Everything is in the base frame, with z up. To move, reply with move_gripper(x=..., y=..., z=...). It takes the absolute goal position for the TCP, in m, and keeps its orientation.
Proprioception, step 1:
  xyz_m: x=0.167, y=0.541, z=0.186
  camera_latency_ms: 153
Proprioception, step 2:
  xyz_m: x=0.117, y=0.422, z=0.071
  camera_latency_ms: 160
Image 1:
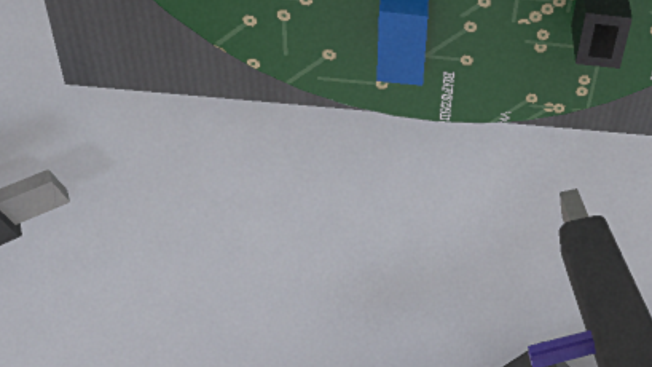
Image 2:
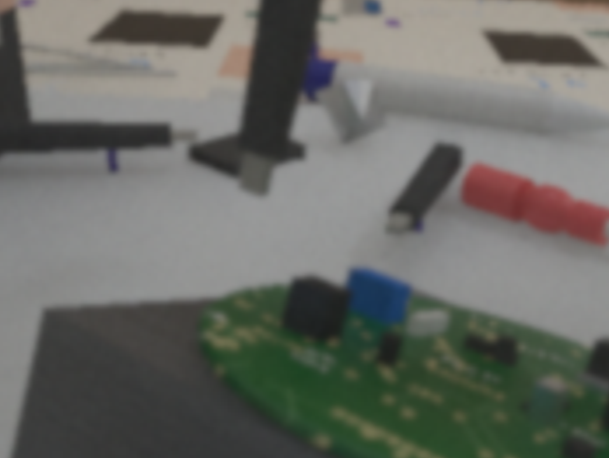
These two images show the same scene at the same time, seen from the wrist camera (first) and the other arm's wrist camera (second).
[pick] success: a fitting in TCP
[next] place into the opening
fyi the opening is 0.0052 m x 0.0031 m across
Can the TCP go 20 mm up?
move_gripper(x=0.117, y=0.422, z=0.091)
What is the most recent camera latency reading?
160 ms
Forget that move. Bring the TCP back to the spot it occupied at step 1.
move_gripper(x=0.167, y=0.541, z=0.186)
